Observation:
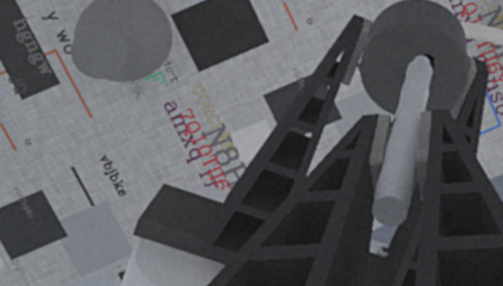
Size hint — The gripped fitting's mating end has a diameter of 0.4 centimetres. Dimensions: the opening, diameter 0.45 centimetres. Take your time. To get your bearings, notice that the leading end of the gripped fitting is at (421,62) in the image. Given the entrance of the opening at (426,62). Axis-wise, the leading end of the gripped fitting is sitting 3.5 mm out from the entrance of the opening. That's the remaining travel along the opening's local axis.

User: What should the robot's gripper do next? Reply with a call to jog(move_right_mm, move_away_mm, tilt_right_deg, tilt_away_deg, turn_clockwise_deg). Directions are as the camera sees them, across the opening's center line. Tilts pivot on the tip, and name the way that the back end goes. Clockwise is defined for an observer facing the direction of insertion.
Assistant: jog(1.3, 1.6, 3, 2, 0)
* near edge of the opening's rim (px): (427,54)
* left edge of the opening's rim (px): (417,61)
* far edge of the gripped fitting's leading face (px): (420,69)
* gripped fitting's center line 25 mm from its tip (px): (410,113)
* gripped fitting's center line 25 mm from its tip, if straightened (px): (416,117)
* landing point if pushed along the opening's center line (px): (422,56)
